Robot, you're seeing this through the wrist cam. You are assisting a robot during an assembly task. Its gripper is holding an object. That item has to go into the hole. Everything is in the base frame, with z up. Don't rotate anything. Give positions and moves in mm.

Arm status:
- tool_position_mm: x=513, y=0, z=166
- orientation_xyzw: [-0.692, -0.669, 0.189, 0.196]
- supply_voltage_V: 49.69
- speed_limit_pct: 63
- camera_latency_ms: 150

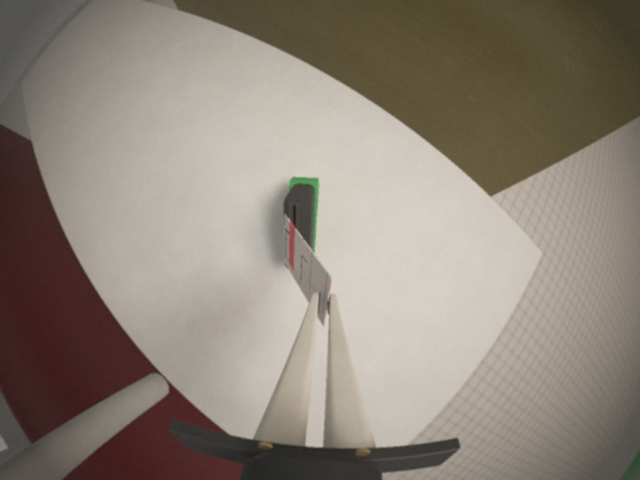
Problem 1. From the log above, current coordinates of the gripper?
x=513, y=0, z=166
